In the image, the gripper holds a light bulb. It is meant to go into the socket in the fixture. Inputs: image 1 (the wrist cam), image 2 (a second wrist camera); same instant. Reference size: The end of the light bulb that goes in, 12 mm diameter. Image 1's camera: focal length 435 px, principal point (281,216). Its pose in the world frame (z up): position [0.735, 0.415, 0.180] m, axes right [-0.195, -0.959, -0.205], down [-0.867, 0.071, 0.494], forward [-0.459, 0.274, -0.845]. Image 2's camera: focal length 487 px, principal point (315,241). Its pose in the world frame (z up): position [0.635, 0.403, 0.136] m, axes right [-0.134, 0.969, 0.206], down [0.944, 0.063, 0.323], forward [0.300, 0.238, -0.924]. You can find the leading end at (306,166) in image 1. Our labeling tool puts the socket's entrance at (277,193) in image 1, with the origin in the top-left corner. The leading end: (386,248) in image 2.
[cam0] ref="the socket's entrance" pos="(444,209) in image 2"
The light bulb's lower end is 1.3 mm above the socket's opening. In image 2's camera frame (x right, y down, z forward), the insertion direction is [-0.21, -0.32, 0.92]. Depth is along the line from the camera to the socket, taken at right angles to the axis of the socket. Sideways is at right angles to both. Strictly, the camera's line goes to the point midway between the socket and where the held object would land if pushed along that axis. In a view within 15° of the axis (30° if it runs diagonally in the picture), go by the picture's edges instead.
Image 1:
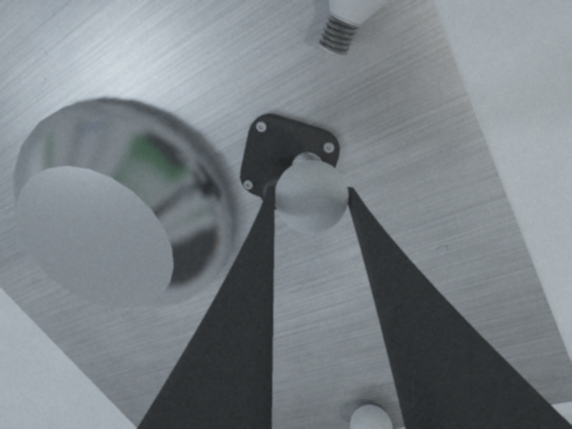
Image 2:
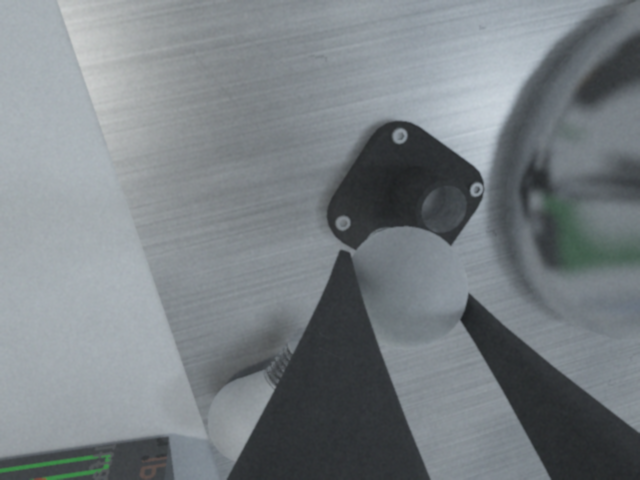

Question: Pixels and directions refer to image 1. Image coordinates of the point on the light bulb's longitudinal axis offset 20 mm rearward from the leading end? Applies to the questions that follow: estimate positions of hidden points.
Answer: (310,188)
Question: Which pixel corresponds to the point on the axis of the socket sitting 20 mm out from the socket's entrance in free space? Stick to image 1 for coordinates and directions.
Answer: (266,217)
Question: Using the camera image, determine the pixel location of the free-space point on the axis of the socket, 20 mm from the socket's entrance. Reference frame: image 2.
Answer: (485,233)
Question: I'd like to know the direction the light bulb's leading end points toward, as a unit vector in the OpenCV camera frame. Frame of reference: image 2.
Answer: [0.00, -0.28, 0.96]
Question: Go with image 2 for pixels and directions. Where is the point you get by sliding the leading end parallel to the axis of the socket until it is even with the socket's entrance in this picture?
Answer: (384,247)
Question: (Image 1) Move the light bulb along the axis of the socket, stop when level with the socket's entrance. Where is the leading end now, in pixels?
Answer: (307,164)
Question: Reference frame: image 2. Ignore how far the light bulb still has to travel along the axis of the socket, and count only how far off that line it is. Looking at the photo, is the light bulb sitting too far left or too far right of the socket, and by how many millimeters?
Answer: Too far left, 16 mm
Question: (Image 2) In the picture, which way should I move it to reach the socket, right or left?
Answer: right
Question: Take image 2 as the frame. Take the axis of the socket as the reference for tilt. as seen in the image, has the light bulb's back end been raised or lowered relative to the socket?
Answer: it's been raised.
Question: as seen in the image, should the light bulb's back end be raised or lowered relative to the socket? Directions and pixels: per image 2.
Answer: it should be lowered.
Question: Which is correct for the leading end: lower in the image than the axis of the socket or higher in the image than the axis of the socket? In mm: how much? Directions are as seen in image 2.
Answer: 9 mm lower
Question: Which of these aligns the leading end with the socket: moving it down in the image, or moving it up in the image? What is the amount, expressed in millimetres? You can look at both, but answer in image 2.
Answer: 9 mm up
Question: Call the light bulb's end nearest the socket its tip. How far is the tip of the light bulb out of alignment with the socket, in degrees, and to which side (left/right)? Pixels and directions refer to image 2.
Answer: 12 degrees, right
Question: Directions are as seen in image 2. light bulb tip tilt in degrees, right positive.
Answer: 12
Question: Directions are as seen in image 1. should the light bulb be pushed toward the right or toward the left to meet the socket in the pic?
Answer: toward the left
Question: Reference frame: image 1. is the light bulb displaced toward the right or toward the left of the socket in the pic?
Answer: toward the right
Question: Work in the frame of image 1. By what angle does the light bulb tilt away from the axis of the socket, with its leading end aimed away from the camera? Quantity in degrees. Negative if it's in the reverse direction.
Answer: 5
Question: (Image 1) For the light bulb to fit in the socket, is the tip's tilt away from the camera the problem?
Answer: Yes
